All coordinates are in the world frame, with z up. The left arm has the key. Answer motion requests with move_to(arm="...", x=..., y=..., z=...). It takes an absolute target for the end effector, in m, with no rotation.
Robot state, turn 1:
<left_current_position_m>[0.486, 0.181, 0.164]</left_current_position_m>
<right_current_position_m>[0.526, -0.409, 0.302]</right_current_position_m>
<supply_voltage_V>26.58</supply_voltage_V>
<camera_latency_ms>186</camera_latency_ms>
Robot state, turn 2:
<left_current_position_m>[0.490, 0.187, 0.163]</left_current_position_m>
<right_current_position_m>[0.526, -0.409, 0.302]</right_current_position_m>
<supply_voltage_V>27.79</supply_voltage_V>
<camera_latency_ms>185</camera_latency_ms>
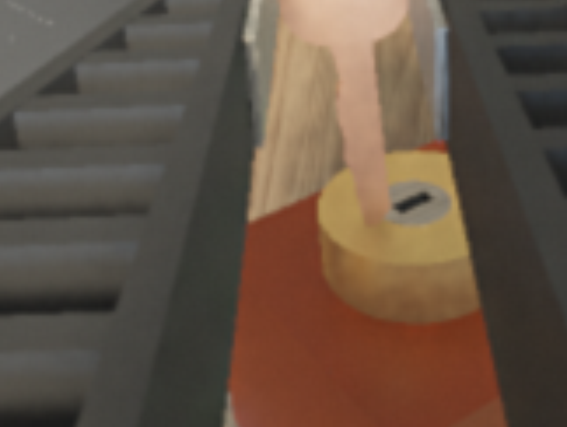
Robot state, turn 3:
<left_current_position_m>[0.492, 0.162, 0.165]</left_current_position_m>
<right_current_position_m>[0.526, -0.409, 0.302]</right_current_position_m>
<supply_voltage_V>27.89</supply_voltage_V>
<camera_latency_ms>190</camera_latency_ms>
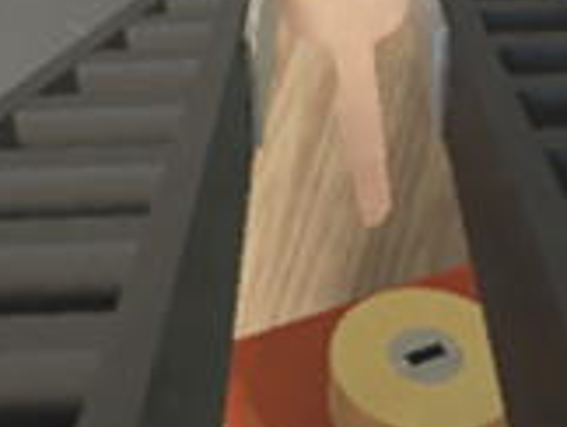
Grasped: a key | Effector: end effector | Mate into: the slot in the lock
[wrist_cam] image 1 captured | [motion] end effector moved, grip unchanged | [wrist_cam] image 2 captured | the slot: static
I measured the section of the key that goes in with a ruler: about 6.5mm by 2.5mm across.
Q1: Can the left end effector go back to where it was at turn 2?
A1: move_to(arm="left", x=0.490, y=0.187, z=0.163)
